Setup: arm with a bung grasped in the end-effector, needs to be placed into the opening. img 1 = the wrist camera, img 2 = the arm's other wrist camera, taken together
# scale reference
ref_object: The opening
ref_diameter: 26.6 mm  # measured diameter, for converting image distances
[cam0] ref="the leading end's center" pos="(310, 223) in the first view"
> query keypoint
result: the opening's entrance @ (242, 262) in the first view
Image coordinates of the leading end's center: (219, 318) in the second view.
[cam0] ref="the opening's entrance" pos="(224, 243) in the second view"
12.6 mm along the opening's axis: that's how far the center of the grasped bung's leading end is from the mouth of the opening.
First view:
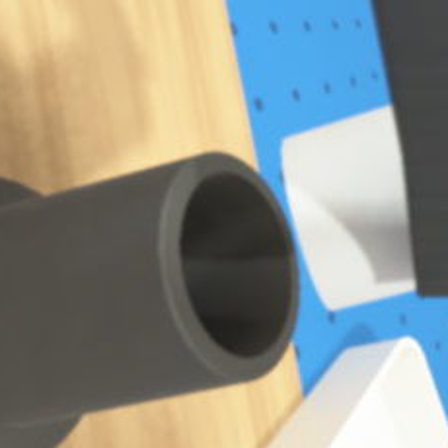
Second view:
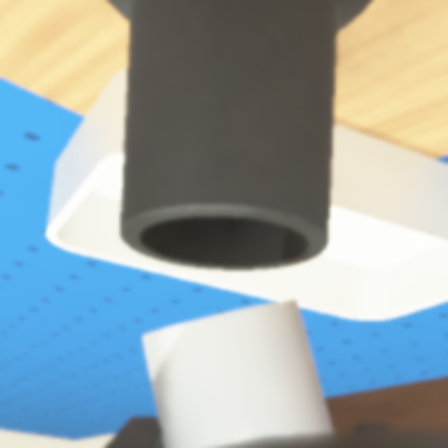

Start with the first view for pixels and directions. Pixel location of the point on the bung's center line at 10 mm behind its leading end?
(382, 203)
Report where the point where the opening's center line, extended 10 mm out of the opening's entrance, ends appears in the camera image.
(306, 247)
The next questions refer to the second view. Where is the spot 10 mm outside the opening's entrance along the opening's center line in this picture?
(221, 307)
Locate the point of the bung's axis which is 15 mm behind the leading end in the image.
(242, 415)
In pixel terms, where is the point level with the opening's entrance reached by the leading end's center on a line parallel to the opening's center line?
(223, 236)
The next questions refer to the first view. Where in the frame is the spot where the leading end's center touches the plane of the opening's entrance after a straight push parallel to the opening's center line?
(227, 243)
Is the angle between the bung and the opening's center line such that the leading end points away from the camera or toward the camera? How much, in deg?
toward, 18°
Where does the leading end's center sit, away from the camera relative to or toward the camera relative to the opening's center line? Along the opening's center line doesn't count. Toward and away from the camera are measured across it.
toward
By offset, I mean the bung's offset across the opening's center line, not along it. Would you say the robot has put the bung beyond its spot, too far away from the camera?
No
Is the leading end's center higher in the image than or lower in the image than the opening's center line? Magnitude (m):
higher, 0.003 m
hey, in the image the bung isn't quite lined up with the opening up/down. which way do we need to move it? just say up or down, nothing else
down
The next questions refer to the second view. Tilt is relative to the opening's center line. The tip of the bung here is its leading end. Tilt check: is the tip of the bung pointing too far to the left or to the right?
left
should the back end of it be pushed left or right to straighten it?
left
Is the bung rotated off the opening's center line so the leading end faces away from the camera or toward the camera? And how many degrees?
toward, 9°
